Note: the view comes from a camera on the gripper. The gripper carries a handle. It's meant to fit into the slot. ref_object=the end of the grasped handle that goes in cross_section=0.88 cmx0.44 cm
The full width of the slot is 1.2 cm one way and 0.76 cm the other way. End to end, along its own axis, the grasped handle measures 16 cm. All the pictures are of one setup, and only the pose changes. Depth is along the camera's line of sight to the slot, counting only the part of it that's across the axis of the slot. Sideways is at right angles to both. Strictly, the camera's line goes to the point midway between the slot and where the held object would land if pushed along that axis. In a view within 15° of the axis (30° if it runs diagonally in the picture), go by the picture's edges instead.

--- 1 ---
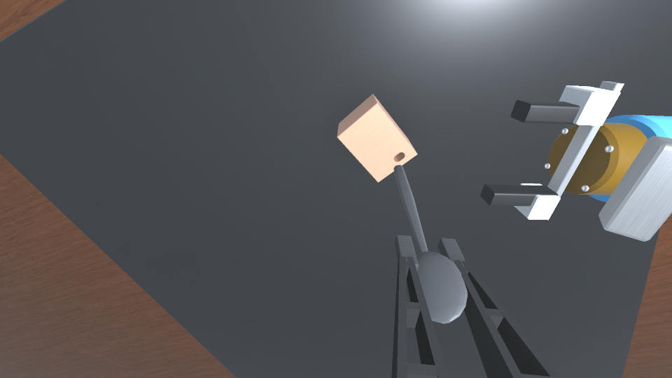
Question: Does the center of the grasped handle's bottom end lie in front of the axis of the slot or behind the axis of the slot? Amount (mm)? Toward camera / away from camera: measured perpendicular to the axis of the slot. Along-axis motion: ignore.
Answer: behind, 1.4 mm
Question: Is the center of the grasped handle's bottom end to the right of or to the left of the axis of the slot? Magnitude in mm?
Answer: left, 4.8 mm
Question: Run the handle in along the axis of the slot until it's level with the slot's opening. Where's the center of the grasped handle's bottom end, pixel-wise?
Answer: (395, 160)
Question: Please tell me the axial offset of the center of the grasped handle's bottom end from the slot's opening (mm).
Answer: 14.8 mm

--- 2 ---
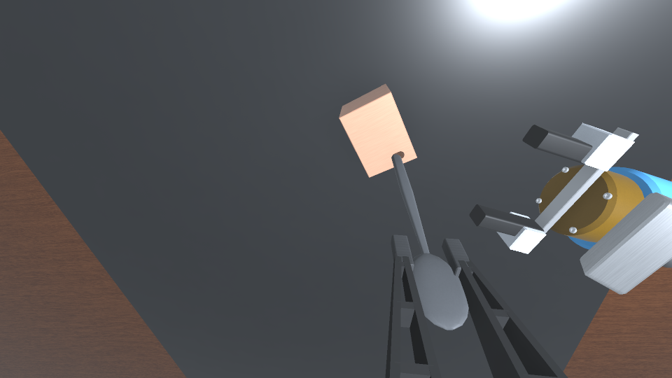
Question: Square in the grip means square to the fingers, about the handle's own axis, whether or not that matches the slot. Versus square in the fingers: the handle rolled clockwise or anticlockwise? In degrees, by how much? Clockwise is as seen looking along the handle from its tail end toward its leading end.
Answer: 0°
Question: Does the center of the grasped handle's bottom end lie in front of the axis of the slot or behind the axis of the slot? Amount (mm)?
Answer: in front, 1.6 mm
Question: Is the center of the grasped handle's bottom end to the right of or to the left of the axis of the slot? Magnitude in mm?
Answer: left, 2.0 mm
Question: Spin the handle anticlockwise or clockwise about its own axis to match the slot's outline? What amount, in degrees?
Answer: anticlockwise, 29°
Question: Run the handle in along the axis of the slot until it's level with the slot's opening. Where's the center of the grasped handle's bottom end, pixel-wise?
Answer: (395, 155)
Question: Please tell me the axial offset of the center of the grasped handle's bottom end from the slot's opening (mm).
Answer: 0.6 mm

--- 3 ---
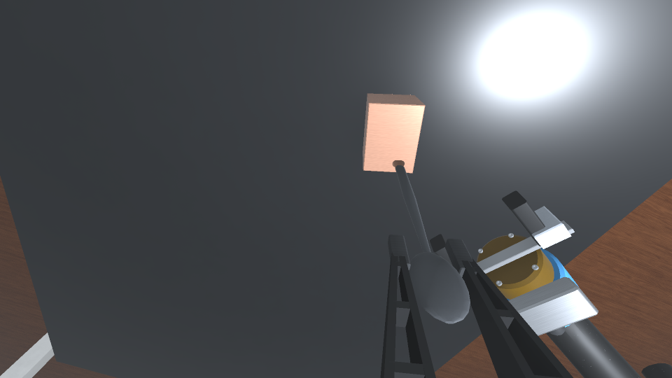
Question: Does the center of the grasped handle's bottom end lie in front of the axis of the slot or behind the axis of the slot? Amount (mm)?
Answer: 0.0 mm
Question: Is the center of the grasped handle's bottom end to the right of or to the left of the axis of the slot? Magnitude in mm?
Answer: 0.0 mm
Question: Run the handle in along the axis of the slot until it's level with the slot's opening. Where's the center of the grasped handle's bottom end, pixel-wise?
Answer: (398, 163)
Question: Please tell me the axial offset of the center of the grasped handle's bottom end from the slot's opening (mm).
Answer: 6.2 mm

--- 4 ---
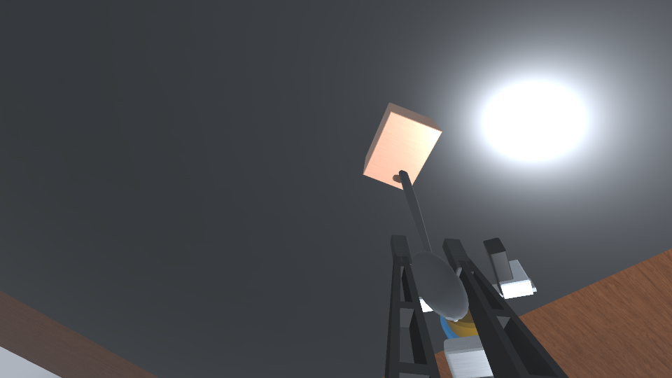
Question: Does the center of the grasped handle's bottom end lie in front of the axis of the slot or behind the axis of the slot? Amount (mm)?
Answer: in front, 7.0 mm
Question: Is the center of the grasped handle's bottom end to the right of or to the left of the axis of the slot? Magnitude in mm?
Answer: right, 4.9 mm
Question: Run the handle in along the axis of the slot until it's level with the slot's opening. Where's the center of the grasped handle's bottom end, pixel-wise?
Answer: (402, 171)
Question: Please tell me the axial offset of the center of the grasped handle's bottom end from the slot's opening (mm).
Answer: 0.3 mm

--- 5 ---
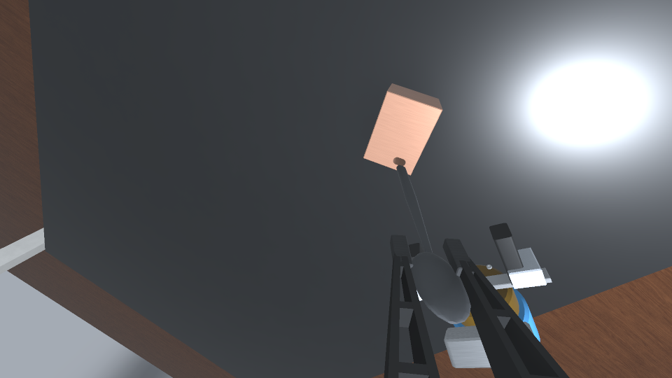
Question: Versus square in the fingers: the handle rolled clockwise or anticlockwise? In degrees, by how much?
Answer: clockwise, 11°
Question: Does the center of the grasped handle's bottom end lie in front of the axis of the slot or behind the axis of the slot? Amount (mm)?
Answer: behind, 4.2 mm
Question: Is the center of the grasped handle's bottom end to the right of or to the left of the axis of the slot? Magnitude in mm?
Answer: right, 1.7 mm
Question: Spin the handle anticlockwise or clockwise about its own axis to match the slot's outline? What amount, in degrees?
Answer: clockwise, 3°
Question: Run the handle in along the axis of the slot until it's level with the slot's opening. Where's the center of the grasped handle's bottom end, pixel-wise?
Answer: (400, 165)
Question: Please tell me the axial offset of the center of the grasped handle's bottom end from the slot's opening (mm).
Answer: 1.4 mm

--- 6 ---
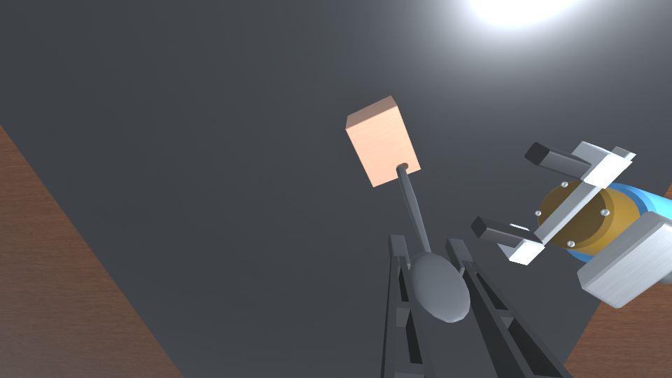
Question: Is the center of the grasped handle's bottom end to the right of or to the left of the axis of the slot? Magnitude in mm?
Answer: left, 2.0 mm
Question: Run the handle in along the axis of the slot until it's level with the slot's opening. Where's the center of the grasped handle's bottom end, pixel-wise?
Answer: (400, 167)
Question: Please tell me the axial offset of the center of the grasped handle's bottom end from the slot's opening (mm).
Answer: 0.2 mm

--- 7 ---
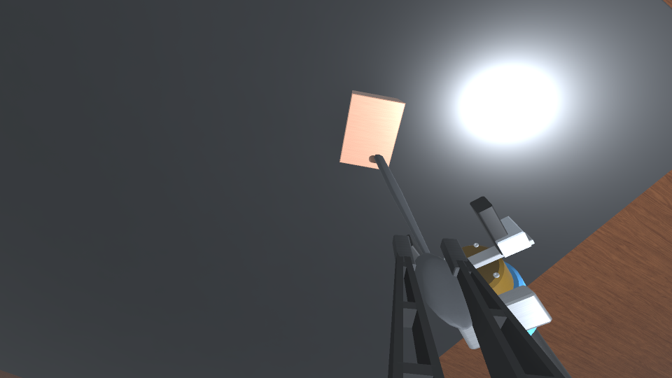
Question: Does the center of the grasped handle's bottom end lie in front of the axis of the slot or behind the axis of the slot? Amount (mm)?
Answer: in front, 6.5 mm
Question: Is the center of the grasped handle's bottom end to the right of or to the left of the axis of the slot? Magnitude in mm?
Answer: right, 3.5 mm
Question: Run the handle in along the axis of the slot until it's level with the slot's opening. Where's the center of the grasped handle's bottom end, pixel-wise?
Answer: (376, 152)
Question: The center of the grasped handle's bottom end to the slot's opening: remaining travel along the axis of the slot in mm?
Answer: Unclear at this size: probably 2 to 29 mm. A closer look would settle it.

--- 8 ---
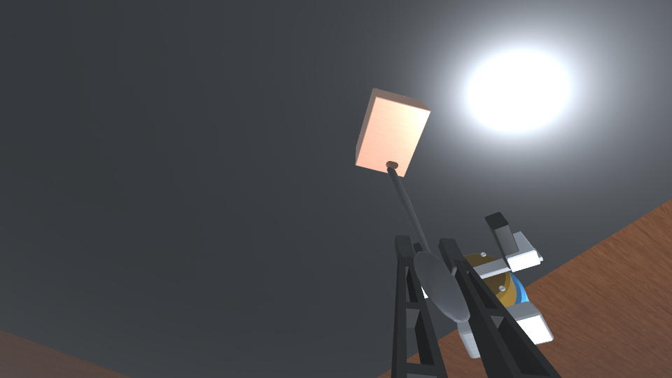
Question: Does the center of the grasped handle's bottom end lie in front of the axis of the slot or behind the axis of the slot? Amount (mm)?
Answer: behind, 3.1 mm
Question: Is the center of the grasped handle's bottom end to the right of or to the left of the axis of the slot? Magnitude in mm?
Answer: left, 2.3 mm
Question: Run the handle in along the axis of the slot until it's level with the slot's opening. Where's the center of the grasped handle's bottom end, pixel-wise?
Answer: (390, 168)
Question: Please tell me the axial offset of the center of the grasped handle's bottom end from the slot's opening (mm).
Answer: 0.3 mm
